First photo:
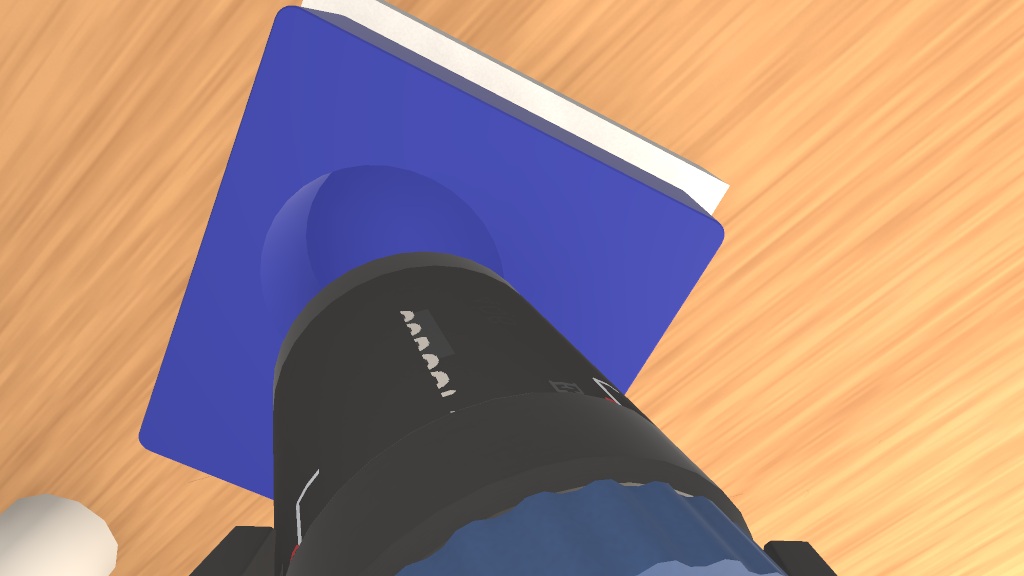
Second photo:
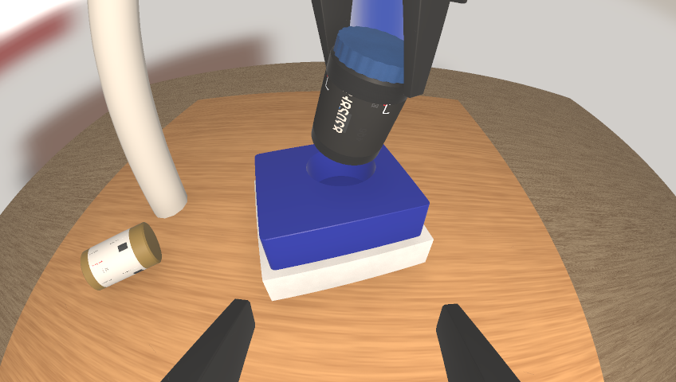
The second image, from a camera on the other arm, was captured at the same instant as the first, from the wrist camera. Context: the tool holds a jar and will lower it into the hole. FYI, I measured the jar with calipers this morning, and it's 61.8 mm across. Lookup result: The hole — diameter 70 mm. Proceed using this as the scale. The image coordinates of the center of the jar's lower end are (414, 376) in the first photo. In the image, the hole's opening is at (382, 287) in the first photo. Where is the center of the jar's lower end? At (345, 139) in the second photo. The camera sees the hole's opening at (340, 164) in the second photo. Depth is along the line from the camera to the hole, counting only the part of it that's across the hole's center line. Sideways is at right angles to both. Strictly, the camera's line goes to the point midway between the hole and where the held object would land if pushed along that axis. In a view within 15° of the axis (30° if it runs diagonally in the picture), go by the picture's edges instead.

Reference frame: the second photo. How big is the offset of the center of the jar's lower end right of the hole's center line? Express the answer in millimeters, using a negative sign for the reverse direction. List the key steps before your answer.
Leading end at (345, 139), hole at (340, 164)
Gap along the axis ≈ 37.8 mm
Pushed straight in, it lands at (345, 174)
Its miss has a component of 4.7 px right
Scale that way ≈ 1.02 px/mm
Offset = 4.7 / 1.02 = 4.6 mm
Answer: 4.6

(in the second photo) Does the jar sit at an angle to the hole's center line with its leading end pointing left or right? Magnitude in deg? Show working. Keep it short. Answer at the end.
Leading end at (345, 139)
50 mm back along its center line: (362, 94)
If it were straight, that would be at (345, 85)
The difference has a component of 15.9 px right
At about 1.31 px/mm, that's 15.9 / 1.31 = 12.1 mm
Its back end leans asin(12.1 / 50) = 14° that way, so its leading end points left
Answer: left, 14°

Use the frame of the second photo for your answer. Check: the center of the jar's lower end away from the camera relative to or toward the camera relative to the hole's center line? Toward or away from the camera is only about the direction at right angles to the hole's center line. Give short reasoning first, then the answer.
The second photo: leading end at (345, 139), hole at (340, 164)
The first photo: leading end at (414, 376), hole at (382, 287)
Let g be the gap along the axis, d the offset away from the second photo's camera, and s the offset to the right in the second photo
s ≈ 4.6 mm
In the second photo it looks 22.3 mm out along the axis: 0.83 g + 0.56 d - 0.01 s = 22.3
In the first photo it looks 16.9 mm across the axis (right is positive): -0.99 d + 0.16 s = 16.9
Solving: g = 37.9 mm, d = -16.3 mm
Answer: toward

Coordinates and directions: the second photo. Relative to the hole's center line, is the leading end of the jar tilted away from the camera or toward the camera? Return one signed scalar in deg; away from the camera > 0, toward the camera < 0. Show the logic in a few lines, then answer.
If it were straight, the jar would be seen about 62° from end-on
It's seen about 47° from end-on
Its back end leans 62 - 47 = 15° toward the camera, so its leading end points away from the camera
Answer: 15
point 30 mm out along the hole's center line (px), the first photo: (355, 331)
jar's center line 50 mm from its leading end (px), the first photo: (476, 515)
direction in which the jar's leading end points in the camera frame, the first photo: [-0.34, -0.33, 0.88]
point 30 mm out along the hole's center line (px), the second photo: (340, 138)
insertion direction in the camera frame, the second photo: [0.00, 0.73, 0.68]
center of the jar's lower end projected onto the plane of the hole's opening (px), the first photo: (436, 313)
